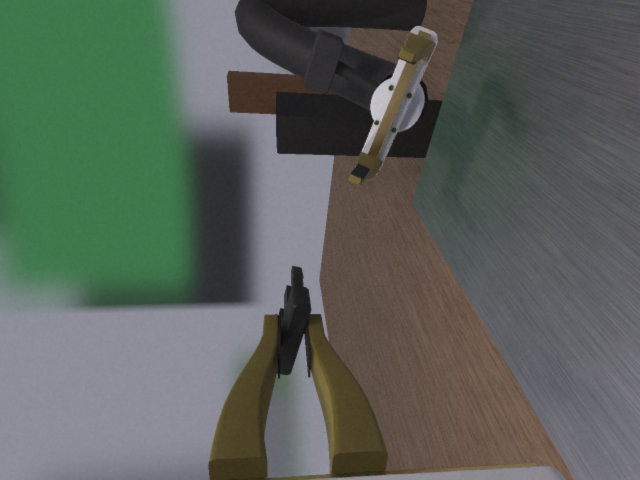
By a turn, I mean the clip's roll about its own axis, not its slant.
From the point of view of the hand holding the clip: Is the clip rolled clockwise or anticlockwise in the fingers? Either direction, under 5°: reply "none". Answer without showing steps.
Clockwise
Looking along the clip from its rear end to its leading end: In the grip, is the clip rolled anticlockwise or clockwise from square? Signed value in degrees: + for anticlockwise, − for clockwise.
-14
